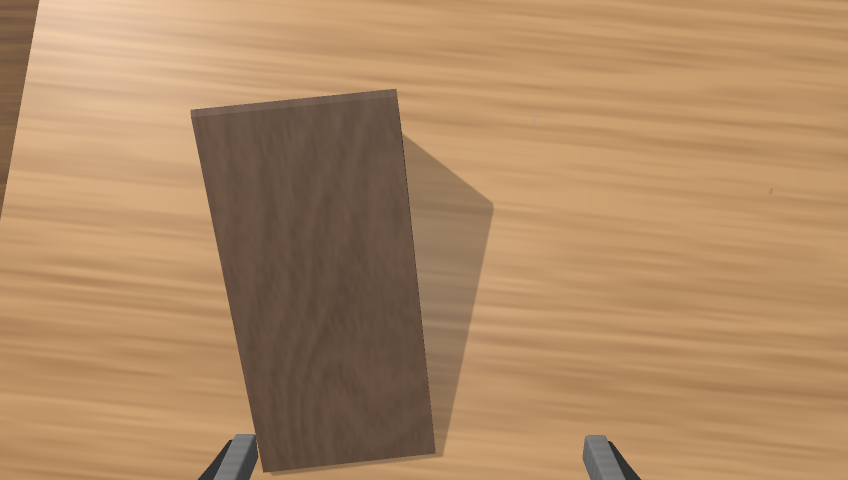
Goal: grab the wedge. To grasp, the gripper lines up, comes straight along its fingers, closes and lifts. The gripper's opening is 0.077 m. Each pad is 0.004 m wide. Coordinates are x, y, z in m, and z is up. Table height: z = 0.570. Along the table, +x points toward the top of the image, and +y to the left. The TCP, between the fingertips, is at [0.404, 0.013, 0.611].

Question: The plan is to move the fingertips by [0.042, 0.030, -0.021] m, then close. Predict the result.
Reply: It's held firmly, and lifts cleanly.
